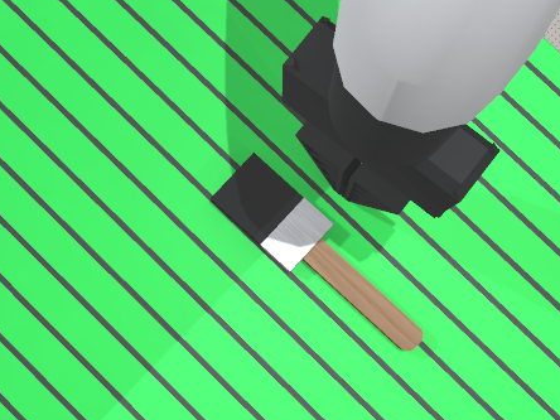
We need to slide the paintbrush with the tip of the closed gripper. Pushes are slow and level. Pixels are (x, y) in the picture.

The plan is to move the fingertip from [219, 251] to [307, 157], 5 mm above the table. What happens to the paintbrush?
It slides, and turns clockwise by about 45° (seen from above).
